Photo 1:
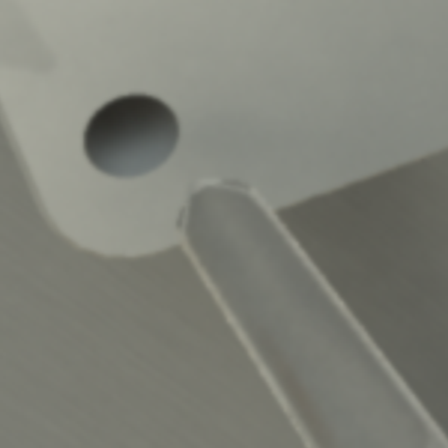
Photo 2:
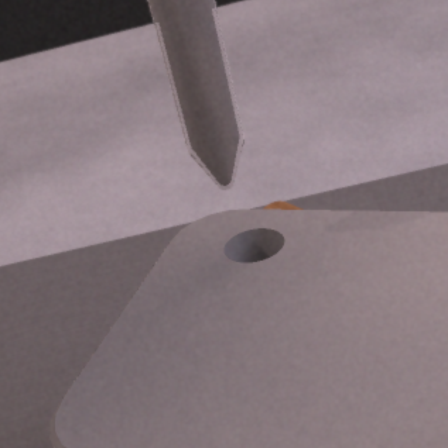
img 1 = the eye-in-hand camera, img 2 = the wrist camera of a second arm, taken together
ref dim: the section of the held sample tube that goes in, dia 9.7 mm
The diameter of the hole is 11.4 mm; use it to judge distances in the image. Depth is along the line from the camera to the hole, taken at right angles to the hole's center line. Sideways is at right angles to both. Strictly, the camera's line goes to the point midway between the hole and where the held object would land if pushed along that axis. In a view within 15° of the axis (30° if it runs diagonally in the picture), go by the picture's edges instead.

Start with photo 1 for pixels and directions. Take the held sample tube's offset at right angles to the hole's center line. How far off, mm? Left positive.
-5 mm

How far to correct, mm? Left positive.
5 mm

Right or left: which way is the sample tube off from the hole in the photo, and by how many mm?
Right, 5 mm

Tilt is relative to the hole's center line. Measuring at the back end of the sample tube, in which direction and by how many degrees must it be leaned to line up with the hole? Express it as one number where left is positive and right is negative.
+6°

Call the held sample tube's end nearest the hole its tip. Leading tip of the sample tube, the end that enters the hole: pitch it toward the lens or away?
Toward the lens
